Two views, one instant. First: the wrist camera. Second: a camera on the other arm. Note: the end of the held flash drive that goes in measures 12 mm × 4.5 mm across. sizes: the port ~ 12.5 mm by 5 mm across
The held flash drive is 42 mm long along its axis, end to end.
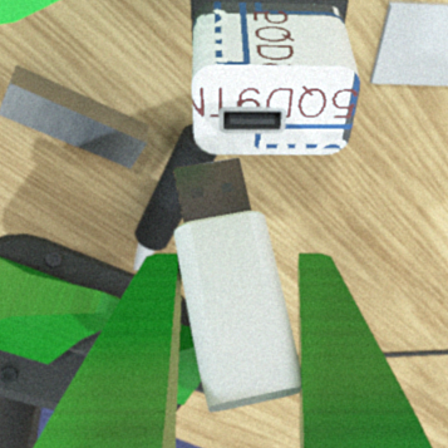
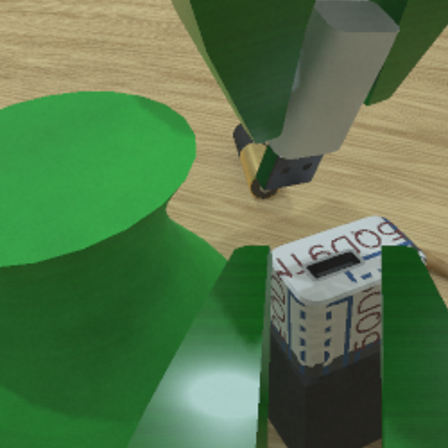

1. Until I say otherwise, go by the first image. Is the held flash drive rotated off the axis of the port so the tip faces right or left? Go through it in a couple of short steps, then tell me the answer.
Tip at (207, 168)
30 mm back along its center line: (240, 325)
If it were straight, that would be at (207, 303)
The difference has a component of 30.2 px right
At about 6.32 px/mm, that's 30.2 / 6.32 = 4.8 mm
Its tail end leans asin(4.8 / 30) = 9° that way, so its tip points left
So: Left

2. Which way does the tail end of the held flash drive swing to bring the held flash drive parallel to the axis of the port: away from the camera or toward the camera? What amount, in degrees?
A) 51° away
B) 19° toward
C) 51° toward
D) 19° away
B

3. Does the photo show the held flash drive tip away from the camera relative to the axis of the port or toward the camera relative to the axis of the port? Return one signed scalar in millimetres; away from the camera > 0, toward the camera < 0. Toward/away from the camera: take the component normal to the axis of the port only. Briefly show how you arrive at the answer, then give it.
The first image: tip at (207, 168), port at (252, 120)
The second image: tip at (283, 179), port at (333, 264)
Let g be the gap along the axis, d the offset away from the first image's camera, and s the offset to the right in the first image
s ≈ -9.3 mm
In the first image it looks 7.8 mm out along the axis: 0.61 g + 0.79 d + 0.05 s = 7.8
In the second image it looks 17.5 mm out along the axis: 0.76 g - 0.53 d + 0.37 s = 17.5
Solving: g = 22.7 mm, d = -7.0 mm
So: -7.0

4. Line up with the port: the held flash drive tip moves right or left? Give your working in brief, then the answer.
Tip at (207, 168), port at (252, 120)
Gap along the axis ≈ 22.7 mm
Pushed straight in, it lands at (206, 93)
Its miss has a component of 44.4 px left
Scale that way ≈ 4.77 px/mm
Offset = 44.4 / 4.77 = 9.3 mm
So: Right

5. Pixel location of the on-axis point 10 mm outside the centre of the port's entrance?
(254, 151)

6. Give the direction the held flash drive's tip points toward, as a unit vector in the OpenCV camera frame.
[-0.22, -0.92, 0.31]

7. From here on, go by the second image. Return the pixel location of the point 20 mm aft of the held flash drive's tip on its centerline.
(313, 109)

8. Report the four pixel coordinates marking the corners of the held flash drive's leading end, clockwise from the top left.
(254, 176), (301, 167), (311, 182), (263, 192)

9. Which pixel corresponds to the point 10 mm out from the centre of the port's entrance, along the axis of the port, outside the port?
(335, 230)

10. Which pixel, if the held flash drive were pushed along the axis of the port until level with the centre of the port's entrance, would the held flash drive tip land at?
(283, 260)

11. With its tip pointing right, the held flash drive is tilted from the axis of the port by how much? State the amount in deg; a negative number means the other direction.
-18

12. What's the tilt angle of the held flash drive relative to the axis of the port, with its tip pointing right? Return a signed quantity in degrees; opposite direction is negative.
-18

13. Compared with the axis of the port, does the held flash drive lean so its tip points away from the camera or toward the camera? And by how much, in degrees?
11° away

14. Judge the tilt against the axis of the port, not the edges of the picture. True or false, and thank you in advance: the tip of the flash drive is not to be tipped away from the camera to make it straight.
True
